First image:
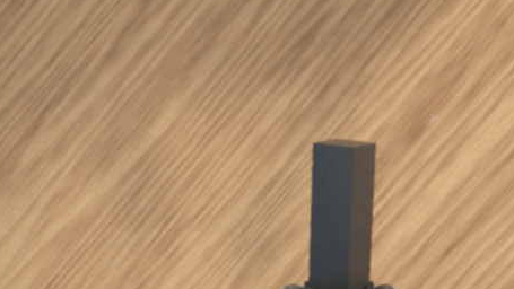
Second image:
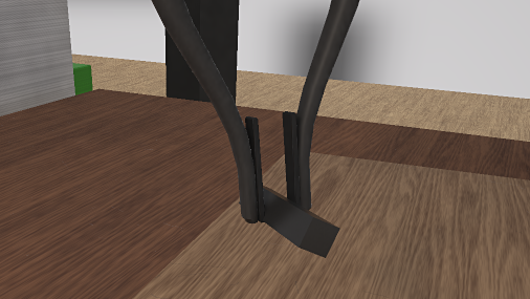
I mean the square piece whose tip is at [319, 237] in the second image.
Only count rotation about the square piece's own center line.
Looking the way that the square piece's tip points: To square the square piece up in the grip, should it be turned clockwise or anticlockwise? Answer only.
Clockwise
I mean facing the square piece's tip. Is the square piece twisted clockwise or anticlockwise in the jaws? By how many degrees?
30° clockwise
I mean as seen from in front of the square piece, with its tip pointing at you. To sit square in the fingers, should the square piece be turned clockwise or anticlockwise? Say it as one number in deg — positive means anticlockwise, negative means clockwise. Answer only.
30
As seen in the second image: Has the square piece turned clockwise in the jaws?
Yes
